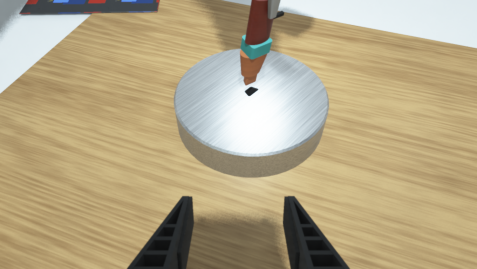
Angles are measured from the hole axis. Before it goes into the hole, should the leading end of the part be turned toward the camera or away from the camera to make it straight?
toward
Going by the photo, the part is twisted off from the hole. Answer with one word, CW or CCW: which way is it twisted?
CW
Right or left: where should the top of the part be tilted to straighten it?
left
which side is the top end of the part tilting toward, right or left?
right
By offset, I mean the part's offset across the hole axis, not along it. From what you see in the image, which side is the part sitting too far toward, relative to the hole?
The left
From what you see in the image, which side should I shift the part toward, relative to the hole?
The right
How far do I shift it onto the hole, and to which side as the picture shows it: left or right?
2 mm to the right
